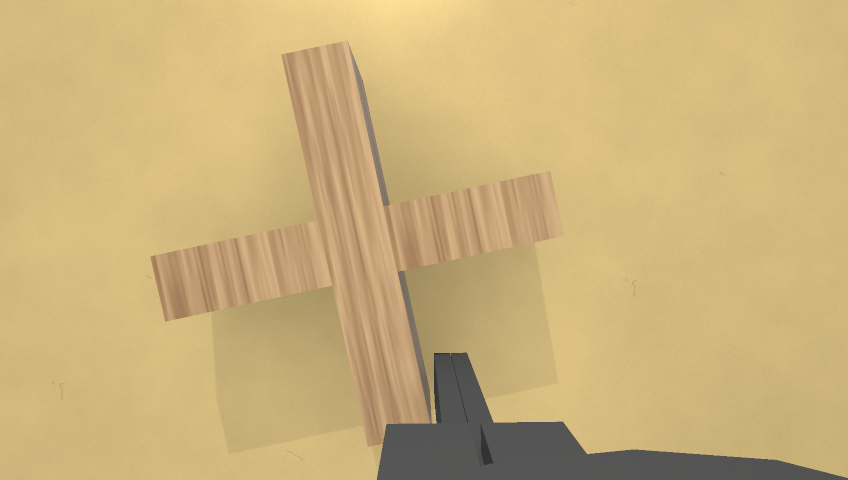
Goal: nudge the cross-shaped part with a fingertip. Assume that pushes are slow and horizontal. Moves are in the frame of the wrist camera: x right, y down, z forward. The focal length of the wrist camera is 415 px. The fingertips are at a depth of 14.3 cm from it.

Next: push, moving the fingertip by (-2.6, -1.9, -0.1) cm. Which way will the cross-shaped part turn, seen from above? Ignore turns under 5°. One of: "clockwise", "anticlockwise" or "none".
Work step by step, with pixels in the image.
The push goes from (450, 374) to (374, 319).
In the image, it goes mostly left.
The center of mass is at (365, 244).
The push's line passes below the center of mass.
Pushing left, below the center of mass, turns it clockwise.
Answer: clockwise

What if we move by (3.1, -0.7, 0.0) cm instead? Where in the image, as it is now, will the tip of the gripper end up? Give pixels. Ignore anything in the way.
(541, 353)

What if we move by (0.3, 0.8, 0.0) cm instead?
(459, 398)
